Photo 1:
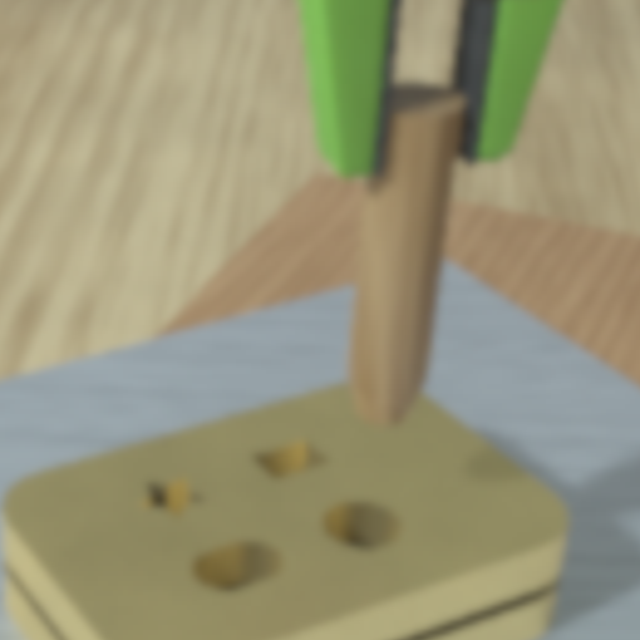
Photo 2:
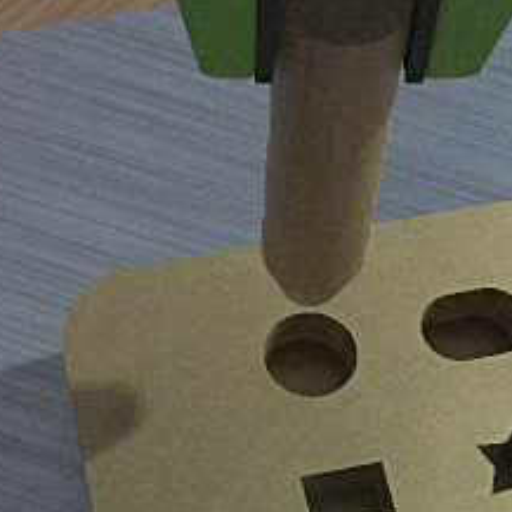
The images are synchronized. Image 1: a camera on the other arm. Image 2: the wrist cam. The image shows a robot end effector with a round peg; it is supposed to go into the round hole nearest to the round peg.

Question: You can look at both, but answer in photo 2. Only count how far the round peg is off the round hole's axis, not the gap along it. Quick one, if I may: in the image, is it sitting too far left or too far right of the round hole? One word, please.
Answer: left

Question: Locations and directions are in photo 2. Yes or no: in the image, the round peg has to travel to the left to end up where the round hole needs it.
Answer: No

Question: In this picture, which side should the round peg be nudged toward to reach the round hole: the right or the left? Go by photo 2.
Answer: It should be nudged toward the right.
